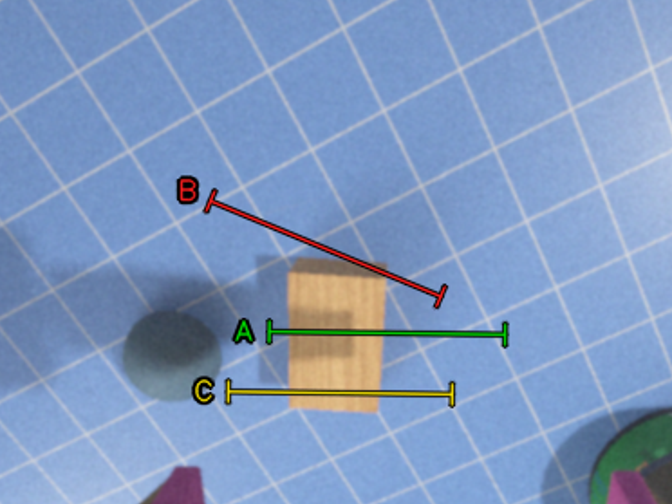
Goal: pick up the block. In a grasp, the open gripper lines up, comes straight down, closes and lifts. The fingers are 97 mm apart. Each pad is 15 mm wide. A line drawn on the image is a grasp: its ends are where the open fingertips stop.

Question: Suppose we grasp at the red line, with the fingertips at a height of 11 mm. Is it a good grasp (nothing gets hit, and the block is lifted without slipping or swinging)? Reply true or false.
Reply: false
